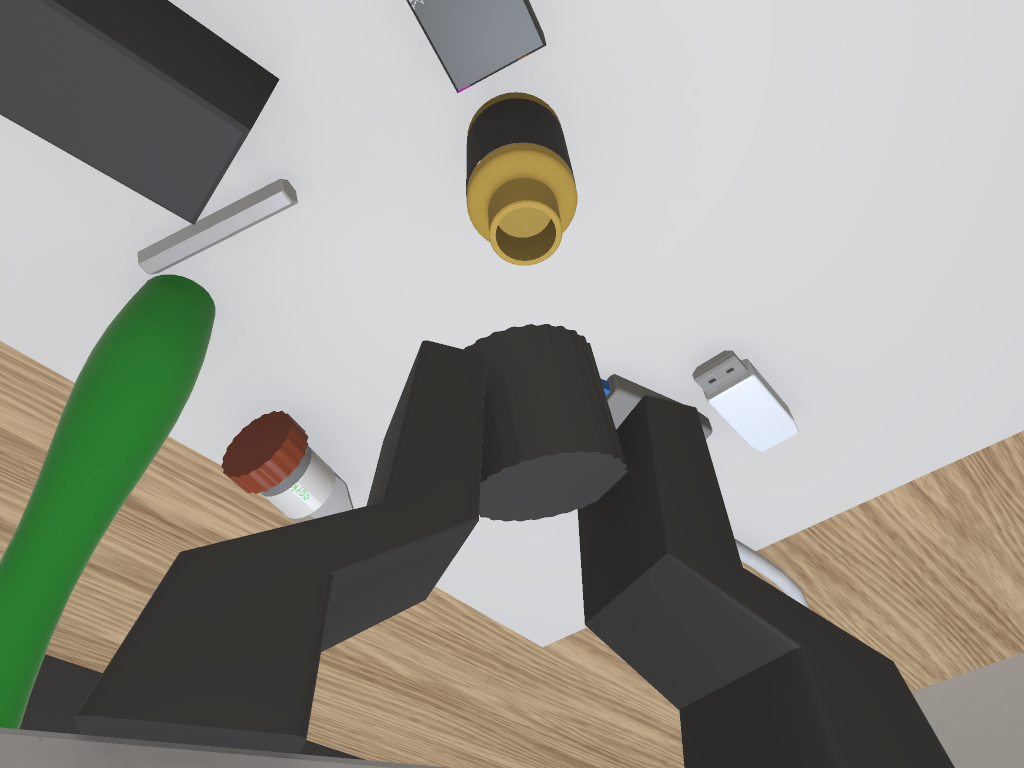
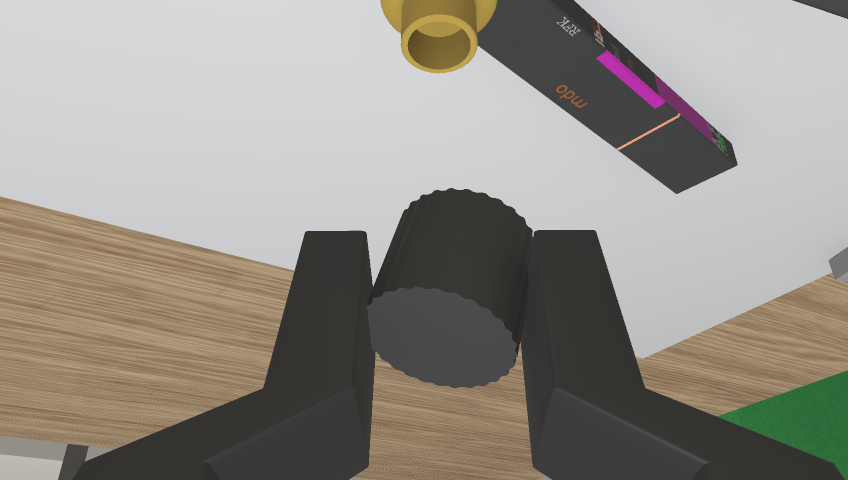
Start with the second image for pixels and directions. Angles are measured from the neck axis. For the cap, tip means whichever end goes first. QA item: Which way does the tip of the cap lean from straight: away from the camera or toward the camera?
The tip leans 13° away from the camera.
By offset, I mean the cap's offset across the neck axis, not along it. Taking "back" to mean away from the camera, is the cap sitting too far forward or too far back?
too far back
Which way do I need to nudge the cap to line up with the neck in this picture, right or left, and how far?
Left, 4.0 mm
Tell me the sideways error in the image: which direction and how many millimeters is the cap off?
Right, 4.0 mm
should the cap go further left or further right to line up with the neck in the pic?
further left
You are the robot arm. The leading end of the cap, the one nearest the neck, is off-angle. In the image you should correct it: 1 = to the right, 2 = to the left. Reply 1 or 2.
2
